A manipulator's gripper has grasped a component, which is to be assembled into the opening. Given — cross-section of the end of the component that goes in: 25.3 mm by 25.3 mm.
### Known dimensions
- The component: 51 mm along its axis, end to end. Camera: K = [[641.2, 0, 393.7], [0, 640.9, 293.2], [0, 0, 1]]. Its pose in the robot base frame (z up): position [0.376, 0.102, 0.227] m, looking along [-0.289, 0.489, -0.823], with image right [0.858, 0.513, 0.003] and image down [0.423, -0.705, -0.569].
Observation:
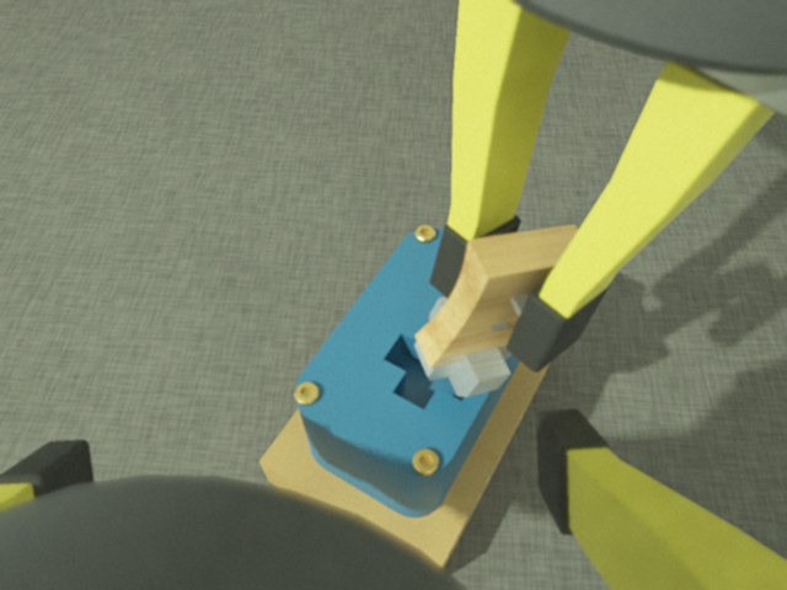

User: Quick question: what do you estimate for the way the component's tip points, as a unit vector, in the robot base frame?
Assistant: [-0.21, -0.14, -0.97]

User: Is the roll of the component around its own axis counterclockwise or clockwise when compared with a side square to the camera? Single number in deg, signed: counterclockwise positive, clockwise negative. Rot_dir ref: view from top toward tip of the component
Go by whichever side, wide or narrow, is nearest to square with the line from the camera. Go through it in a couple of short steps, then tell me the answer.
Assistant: Across its tip, its midline runs from (441, 334) to (468, 392)
Square to the camera, that would run from (426, 343) to (482, 382)
So it's rolled about 36° clockwise
=> -36

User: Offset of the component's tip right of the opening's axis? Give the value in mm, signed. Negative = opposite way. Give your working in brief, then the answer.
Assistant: Tip at (454, 362), opening at (430, 366)
Gap along the axis ≈ 10.0 mm
Pushed straight in, it lands at (451, 379)
Its miss has a component of 23.0 px right
Scale that way ≈ 3.44 px/mm
Offset = 23.0 / 3.44 = 6.7 mm
=> 6.7

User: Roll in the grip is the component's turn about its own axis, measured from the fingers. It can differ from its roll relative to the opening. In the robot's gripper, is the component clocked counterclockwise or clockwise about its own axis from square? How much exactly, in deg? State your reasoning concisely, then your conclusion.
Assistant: Across its tip, its midline runs from (441, 334) to (468, 392)
Square in the fingers, that would run from (432, 338) to (477, 388)
So it's rolled about 20° clockwise
=> 20° clockwise

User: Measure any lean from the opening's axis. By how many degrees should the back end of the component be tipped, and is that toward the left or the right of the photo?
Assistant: 15°, toward the left.

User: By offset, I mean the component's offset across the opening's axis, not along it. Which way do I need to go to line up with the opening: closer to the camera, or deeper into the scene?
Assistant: Deeper into the scene.

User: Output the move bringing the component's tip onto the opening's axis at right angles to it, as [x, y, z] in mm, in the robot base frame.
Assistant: [-7.5, 0.6, 0.0]

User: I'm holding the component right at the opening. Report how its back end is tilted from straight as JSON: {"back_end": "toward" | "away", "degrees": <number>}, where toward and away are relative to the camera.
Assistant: {"back_end": "away", "degrees": 3}

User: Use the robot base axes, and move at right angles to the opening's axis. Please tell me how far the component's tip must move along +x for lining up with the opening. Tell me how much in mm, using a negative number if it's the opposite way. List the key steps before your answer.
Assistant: Move right ≈ -6.7 mm, along [0.93, 0.37, 0.00]
Move farther from the camera ≈ 3.3 mm, along [-0.37, 0.93, 0.00]
x: -6.7 × 0.93 + 3.3 × -0.37 = -7.5 mm
=> -7.5

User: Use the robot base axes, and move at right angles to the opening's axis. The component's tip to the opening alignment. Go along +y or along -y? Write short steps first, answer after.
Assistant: Move right ≈ -6.7 mm, along [0.93, 0.37, 0.00]
Move farther from the camera ≈ 3.3 mm, along [-0.37, 0.93, 0.00]
y: -6.7 × 0.37 + 3.3 × 0.93 = 0.6 mm
=> +y
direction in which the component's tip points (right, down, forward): [-0.26, 0.56, 0.79]
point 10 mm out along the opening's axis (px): (432, 349)
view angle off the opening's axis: 28°
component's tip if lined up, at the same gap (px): (432, 349)
